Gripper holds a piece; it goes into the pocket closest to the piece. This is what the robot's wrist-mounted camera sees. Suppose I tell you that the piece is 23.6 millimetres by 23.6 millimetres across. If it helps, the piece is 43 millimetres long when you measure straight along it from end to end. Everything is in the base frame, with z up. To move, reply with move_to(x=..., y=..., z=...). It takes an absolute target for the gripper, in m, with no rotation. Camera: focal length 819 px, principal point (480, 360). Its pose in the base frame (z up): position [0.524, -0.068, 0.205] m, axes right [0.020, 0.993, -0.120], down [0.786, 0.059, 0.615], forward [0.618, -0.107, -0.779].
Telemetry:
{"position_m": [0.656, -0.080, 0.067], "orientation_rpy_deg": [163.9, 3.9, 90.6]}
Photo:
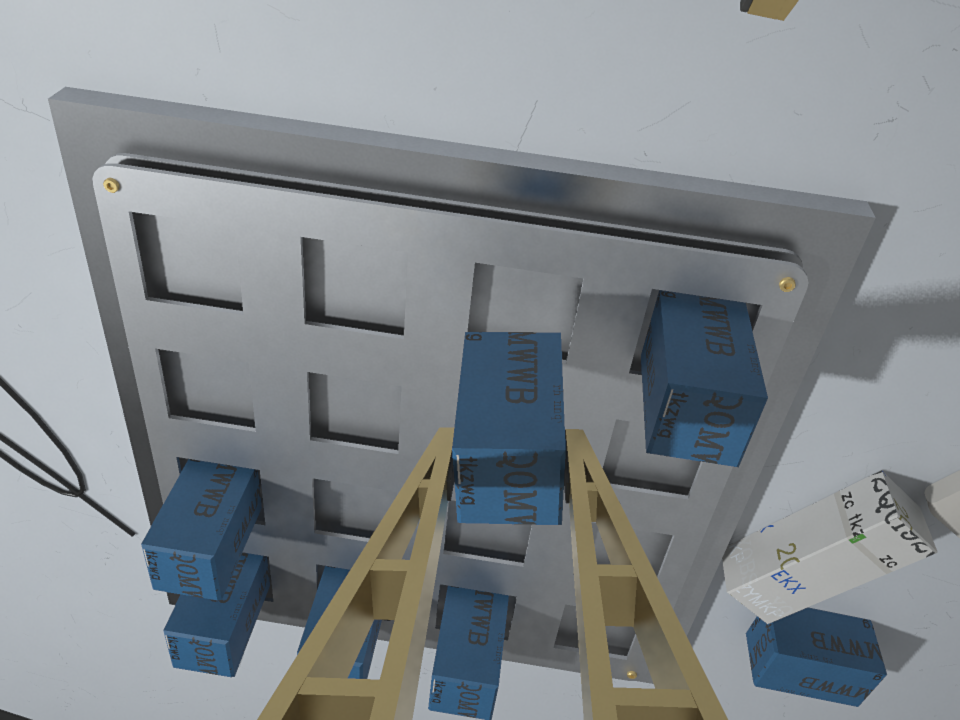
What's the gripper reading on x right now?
0.656 m
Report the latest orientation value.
[163.9, 3.9, 90.6]
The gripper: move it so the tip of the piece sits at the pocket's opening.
move_to(x=0.657, y=-0.080, z=0.043)
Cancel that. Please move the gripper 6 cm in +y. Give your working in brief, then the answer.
Now at [0.656, -0.080, 0.067]
Move by [0.000, 0.060, 0.000]
x: 0.656 + 0.000 = 0.656
y: -0.080 + 0.060 = -0.020
z: 0.067 + 0.000 = 0.067
Final answer: move_to(x=0.656, y=-0.020, z=0.067)
